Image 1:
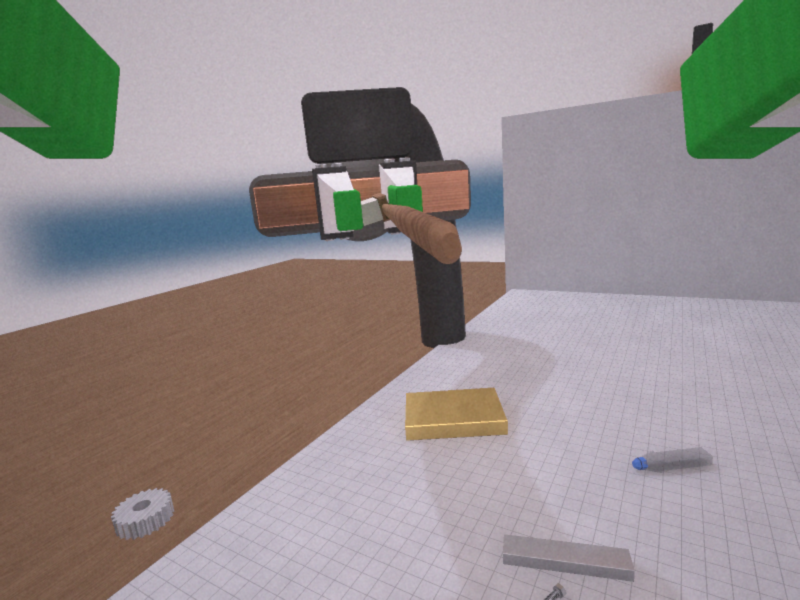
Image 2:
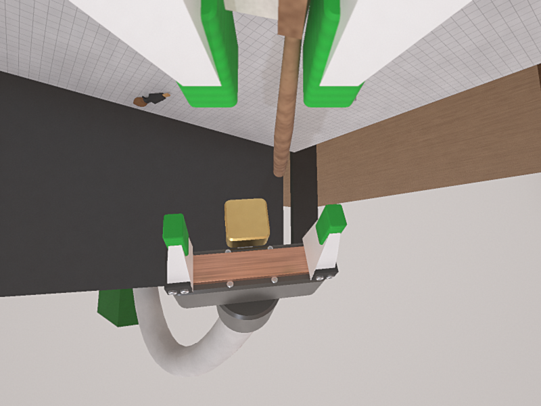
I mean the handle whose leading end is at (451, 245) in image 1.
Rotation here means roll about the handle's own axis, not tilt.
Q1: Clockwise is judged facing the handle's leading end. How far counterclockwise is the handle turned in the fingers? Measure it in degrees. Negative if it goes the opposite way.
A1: 13

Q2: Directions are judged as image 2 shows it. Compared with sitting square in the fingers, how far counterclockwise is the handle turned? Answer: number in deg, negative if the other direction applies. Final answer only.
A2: -13

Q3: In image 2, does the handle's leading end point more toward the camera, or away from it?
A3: away
